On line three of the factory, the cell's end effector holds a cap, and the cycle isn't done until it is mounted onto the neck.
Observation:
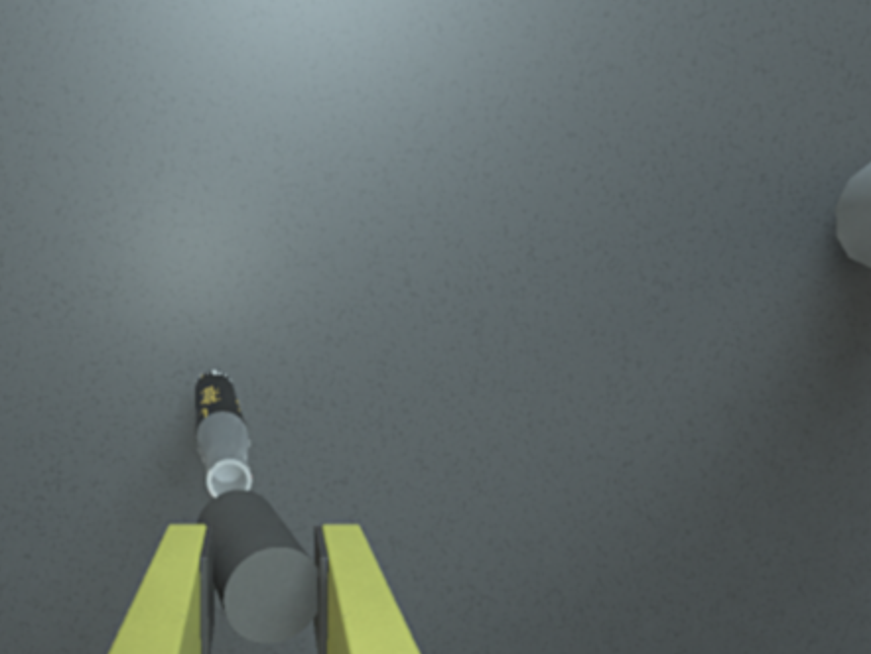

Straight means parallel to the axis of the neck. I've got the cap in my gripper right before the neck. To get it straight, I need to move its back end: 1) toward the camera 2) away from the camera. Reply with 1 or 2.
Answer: 1
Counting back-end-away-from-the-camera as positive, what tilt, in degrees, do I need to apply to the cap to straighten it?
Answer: -2 degrees
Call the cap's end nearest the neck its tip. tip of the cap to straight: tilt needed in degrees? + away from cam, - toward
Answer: +2°
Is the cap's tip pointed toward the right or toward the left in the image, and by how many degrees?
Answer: Toward the left, 8°
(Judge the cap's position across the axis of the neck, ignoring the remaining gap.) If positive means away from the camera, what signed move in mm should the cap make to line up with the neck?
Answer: -2.4 mm
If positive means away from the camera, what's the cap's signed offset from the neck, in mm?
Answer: +2.4 mm
